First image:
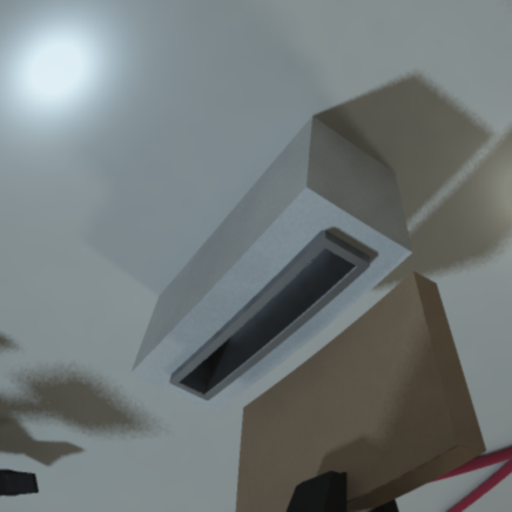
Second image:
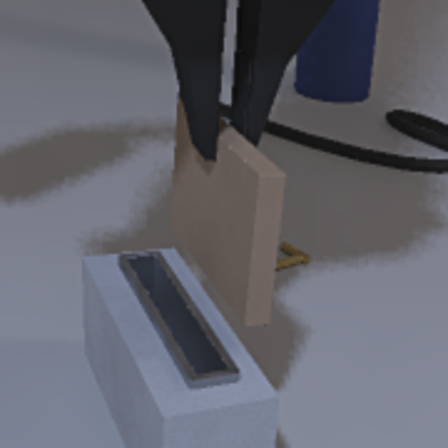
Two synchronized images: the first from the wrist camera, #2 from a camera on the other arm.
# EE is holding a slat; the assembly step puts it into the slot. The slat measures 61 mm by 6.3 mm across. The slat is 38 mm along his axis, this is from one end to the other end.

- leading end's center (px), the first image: [328, 356]
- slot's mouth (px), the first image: [254, 336]
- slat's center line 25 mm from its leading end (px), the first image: [333, 455]
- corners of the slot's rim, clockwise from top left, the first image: [179, 382], [325, 248], [356, 266], [204, 395]
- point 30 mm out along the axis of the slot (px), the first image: [238, 450]
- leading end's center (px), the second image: [215, 271]
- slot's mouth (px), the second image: [173, 307]
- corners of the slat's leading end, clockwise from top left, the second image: [170, 227], [191, 226], [269, 324], [244, 326]
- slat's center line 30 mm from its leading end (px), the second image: [224, 163]
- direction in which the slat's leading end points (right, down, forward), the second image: [-0.14, 0.90, 0.41]
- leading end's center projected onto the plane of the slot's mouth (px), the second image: [214, 285]
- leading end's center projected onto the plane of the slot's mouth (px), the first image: [328, 342]
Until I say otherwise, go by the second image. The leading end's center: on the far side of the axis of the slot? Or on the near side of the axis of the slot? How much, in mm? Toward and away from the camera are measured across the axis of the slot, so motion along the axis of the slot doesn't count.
far side, 12.8 mm
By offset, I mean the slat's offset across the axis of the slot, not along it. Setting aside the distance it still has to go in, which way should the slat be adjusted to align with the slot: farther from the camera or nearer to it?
Nearer
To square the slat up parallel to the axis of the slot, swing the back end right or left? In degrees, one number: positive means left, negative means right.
+2
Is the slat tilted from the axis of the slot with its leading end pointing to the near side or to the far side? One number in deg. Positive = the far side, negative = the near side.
-1
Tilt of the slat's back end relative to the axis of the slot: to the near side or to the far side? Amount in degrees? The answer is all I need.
far side, 1°
